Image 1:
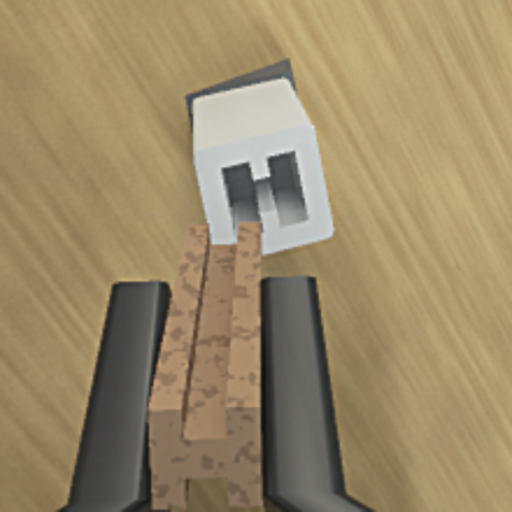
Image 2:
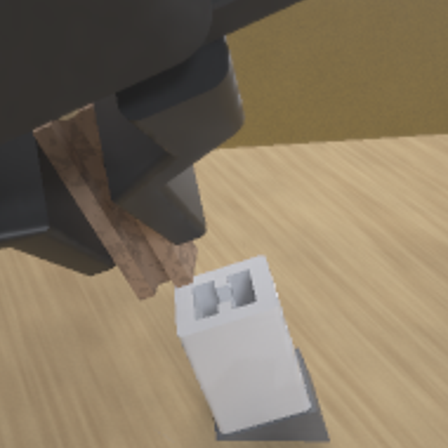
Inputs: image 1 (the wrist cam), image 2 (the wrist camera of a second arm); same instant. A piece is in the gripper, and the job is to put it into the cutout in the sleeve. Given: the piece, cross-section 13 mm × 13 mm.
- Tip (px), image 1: (225, 257)
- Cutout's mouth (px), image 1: (265, 194)
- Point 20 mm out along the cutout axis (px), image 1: (278, 248)
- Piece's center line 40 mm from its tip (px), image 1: (206, 445)
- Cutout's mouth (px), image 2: (223, 294)
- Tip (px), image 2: (169, 275)
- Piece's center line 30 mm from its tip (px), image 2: (101, 159)
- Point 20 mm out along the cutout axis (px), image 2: (196, 222)
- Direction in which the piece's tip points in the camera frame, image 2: [0.41, 0.70, 0.58]
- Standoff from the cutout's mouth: 11.6 mm
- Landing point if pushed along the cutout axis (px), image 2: (186, 315)
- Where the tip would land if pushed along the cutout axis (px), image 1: (221, 225)
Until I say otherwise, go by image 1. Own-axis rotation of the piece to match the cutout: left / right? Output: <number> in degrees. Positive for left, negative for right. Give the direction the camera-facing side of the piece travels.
10
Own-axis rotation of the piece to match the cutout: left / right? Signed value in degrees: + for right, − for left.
-10
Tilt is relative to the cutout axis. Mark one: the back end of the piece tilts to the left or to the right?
left
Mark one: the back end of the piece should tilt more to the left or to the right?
right
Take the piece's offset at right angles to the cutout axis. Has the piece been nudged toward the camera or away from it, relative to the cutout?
Away from it
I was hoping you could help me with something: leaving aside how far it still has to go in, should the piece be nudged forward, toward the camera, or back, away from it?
forward
